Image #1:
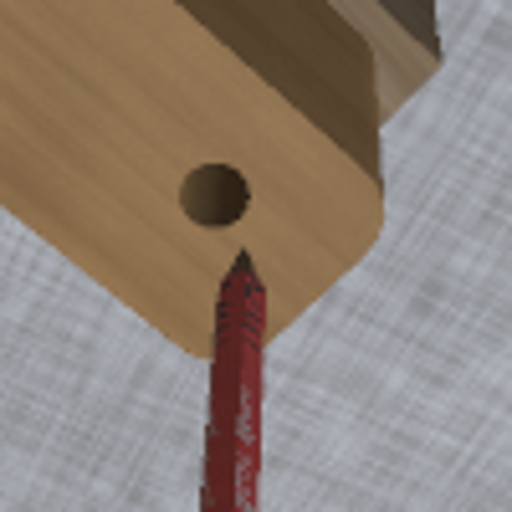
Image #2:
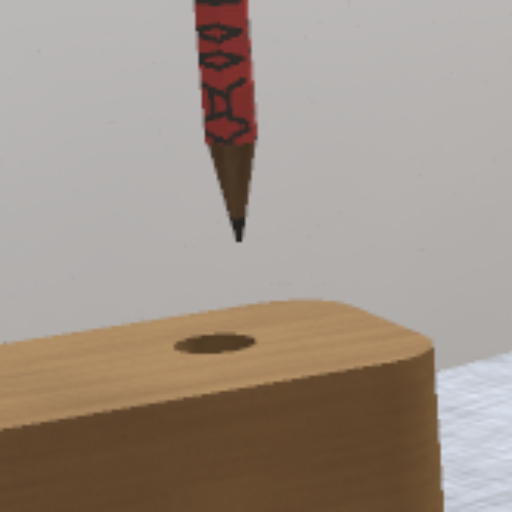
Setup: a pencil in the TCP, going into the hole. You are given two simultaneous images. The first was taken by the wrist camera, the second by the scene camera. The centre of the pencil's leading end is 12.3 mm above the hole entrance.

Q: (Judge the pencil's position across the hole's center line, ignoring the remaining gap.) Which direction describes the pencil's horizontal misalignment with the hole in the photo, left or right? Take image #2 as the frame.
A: Right

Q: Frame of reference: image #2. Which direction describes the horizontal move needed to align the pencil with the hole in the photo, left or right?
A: Left

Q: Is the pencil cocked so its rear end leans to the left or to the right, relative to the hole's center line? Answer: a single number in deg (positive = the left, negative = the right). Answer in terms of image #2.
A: -1

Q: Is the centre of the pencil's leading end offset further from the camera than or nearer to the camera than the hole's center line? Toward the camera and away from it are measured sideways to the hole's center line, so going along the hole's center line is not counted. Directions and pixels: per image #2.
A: further

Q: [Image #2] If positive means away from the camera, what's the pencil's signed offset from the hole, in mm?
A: +3 mm

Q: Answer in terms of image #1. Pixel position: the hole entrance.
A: (214, 196)

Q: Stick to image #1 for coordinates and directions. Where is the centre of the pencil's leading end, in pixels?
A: (243, 249)

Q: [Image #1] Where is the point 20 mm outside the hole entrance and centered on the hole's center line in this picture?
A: (206, 259)

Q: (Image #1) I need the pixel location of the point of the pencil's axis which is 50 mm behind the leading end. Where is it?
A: (232, 445)

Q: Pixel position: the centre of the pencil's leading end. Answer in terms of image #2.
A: (239, 241)

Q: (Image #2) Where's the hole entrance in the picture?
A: (214, 343)

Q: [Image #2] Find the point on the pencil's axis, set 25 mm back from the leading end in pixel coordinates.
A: (224, 43)

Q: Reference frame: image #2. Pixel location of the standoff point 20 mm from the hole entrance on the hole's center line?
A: (200, 188)

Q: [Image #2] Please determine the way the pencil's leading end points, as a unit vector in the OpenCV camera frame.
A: [0.02, 0.93, 0.37]

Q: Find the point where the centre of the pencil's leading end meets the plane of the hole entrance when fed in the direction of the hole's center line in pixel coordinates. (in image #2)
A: (247, 335)

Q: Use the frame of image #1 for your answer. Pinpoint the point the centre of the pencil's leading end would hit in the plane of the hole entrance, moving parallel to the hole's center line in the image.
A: (247, 211)

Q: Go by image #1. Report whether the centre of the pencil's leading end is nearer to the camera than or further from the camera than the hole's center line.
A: further

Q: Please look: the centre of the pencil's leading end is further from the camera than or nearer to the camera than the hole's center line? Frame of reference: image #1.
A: further
